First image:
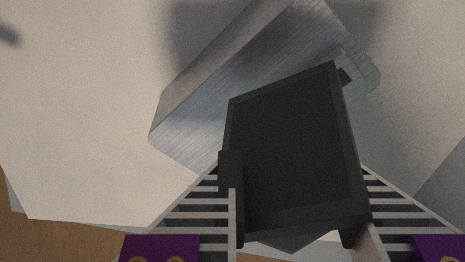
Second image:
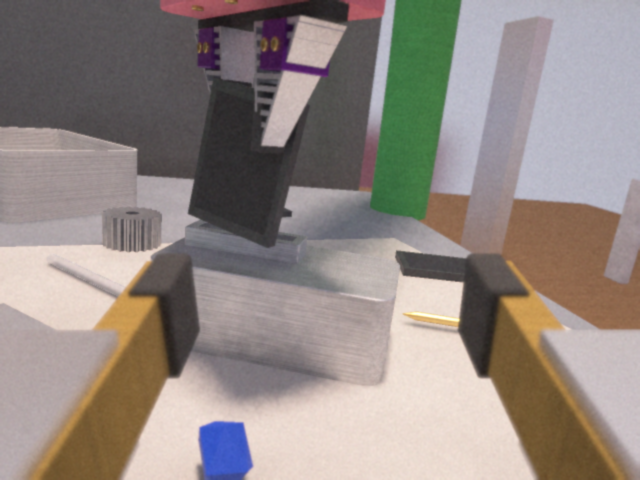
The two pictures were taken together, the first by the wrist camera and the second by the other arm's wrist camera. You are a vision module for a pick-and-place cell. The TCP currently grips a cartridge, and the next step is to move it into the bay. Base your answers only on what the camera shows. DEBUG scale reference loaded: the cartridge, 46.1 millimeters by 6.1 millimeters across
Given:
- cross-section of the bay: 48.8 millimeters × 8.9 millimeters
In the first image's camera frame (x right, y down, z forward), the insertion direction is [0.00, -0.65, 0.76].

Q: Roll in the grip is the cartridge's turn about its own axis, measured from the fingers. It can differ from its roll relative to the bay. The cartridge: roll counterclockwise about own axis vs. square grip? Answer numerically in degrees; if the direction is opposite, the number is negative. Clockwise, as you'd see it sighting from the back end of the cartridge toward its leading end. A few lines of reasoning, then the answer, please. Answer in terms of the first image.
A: Across its leading end, its midline runs from (232, 103) to (335, 65)
Square in the fingers, that would run from (225, 82) to (336, 89)
So it's rolled about 30° counterclockwise
Final answer: 30
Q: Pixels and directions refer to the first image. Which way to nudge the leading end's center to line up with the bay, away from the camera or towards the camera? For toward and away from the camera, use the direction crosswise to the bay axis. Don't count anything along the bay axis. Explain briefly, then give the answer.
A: The first image: leading end at (280, 86), bay at (300, 107)
The second image: leading end at (230, 229), bay at (247, 231)
Let g be the gap along the axis, d the offset away from the first image's camera, and s the offset to the right in the first image
s ≈ -6.1 mm
In the first image it looks -11.0 mm out along the axis: 0.62 g + 0.79 d + 0.03 s = -11.0
In the second image it looks 0.2 mm out along the axis: 0.96 g + 0.19 d + 0.19 s = 0.2
Solving: g = 4.9 mm, d = -17.5 mm
Final answer: away
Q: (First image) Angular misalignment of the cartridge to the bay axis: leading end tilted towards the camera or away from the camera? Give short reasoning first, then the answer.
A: Leading end at (280, 86)
50 mm back along its center line: (282, 189)
If it were straight, that would be at (301, 178)
The difference has a component of 8.4 px away from the camera
At about 2.16 px/mm, that's 8.4 / 2.16 = 3.9 mm
Its back end leans asin(3.9 / 50) = 4° that way, so its leading end points towards the camera
Final answer: towards
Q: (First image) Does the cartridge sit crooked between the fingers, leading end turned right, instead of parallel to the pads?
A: yes
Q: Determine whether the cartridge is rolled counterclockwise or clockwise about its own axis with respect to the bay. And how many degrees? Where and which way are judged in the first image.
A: 15 deg clockwise
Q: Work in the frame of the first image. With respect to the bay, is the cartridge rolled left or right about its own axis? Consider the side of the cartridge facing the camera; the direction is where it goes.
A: right
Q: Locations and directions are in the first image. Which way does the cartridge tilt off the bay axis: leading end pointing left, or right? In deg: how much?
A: 7 deg right
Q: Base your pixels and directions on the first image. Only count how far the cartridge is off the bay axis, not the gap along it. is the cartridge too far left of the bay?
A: yes
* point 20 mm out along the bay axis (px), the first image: (308, 136)
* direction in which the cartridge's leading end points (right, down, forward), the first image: [0.09, -0.73, 0.68]
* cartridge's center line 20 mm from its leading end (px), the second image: (239, 188)
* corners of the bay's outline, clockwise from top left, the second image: (197, 225), (205, 222), (296, 237), (292, 241)
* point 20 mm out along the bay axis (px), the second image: (250, 192)
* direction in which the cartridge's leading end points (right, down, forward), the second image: [-0.26, 0.92, 0.28]
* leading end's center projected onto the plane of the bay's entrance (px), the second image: (229, 239)
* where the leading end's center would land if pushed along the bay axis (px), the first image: (278, 80)
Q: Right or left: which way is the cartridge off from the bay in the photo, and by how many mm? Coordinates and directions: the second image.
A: Left, 8.2 mm
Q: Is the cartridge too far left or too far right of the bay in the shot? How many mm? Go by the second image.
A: Left, 8.2 mm
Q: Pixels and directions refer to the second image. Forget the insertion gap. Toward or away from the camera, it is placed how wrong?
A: Too much toward the camera
